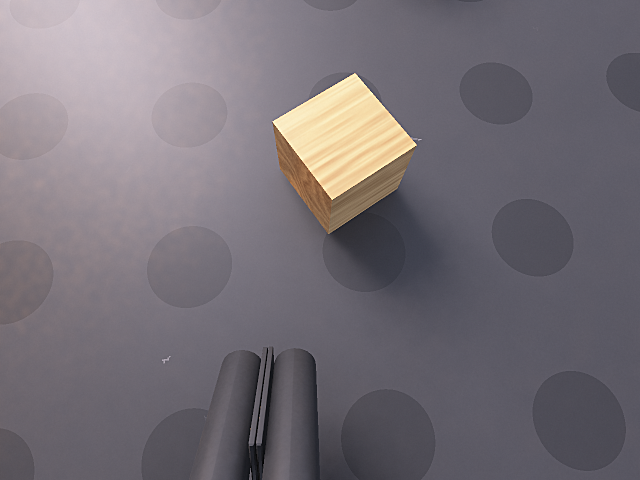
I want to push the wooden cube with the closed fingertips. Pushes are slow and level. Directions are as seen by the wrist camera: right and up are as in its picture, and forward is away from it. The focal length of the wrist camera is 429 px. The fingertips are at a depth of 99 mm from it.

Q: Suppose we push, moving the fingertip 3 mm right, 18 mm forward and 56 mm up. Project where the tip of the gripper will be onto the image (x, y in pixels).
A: [287, 137]

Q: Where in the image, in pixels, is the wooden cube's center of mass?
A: [340, 158]

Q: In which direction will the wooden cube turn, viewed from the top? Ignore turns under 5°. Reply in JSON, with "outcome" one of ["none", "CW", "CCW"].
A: {"outcome": "CW"}

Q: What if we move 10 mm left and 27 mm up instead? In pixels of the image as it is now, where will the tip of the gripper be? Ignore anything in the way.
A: [227, 246]

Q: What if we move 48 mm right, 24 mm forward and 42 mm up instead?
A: [448, 191]
